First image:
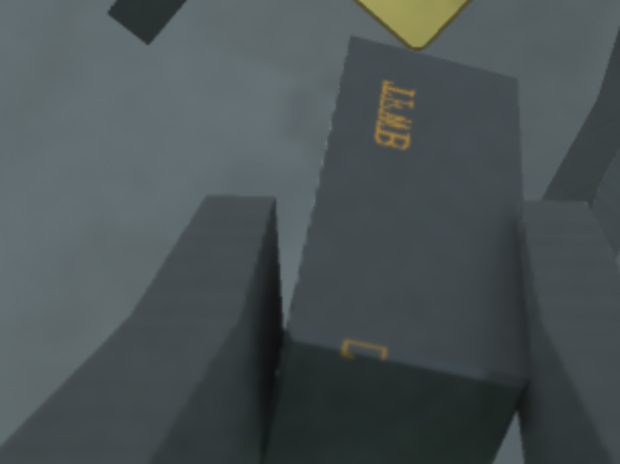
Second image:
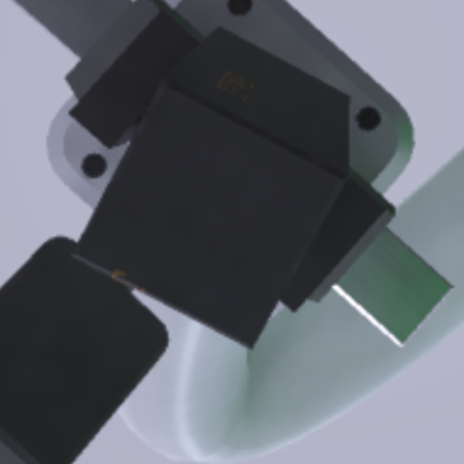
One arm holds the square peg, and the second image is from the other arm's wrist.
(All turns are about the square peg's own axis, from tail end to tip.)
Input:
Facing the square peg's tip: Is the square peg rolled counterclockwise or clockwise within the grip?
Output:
counterclockwise
